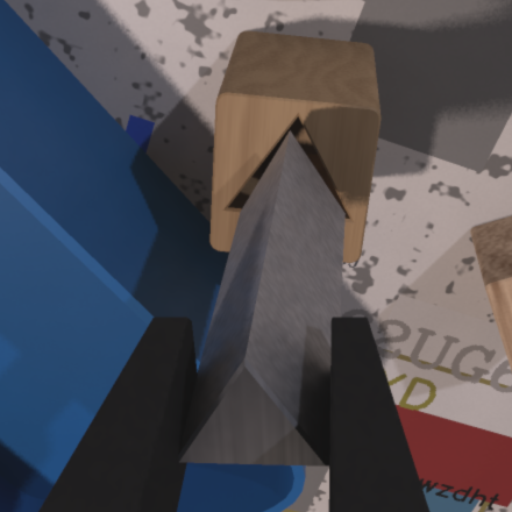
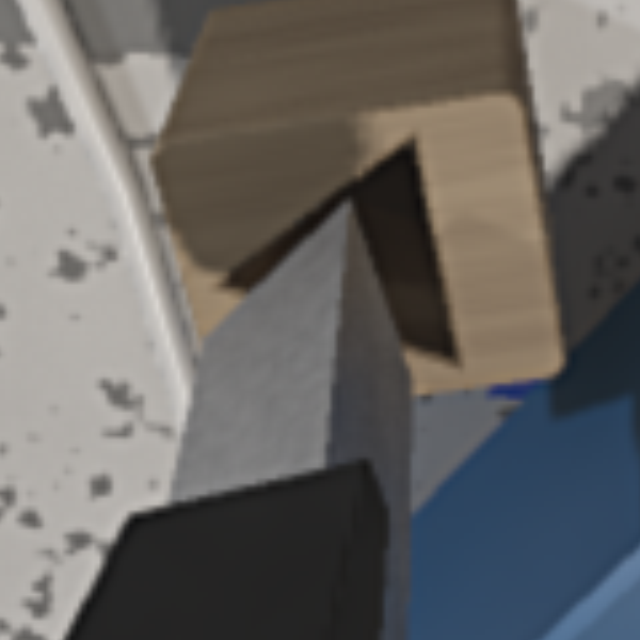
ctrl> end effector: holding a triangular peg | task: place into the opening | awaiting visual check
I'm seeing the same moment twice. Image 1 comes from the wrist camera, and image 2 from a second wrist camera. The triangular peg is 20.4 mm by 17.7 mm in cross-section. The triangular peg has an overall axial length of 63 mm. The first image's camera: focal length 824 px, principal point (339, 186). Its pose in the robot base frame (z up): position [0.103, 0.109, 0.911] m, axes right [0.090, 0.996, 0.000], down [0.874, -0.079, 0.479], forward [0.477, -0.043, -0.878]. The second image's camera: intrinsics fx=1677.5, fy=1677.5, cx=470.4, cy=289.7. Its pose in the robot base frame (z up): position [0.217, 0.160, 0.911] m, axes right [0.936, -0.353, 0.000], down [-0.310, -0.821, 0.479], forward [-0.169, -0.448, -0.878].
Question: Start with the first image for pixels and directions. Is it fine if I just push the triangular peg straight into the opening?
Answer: Not yet. Turn the triangular peg 6.2 degrees clockwise, as seen from its tail end. Shift the triangular peg 3.5 mm away from the camera. Then push it straight in.
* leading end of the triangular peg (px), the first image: (292, 185)
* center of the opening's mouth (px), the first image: (292, 183)
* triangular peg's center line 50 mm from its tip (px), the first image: (261, 362)
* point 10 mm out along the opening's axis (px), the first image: (289, 208)
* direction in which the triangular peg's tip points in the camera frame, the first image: [0.03, -0.49, 0.87]
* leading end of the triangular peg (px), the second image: (322, 305)
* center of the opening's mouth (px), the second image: (363, 265)
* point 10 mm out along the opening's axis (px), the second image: (357, 315)
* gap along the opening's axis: 7.1 mm
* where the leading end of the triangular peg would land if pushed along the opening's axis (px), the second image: (328, 269)
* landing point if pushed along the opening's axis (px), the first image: (293, 168)
